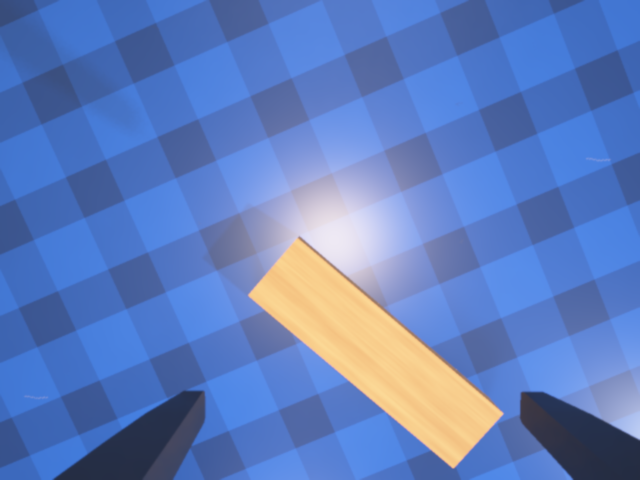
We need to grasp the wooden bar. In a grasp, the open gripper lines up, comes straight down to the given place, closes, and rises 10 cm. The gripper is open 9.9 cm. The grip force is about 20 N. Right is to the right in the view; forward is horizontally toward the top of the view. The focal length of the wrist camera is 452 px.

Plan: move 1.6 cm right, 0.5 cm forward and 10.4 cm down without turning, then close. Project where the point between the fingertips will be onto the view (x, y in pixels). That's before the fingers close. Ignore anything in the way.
[375, 314]

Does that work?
No.

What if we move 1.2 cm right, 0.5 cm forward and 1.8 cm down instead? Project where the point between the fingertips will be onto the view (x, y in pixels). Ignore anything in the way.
[392, 367]

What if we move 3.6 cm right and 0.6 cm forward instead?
[478, 387]

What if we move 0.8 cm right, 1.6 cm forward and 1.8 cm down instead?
[380, 339]

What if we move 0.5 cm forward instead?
[362, 389]
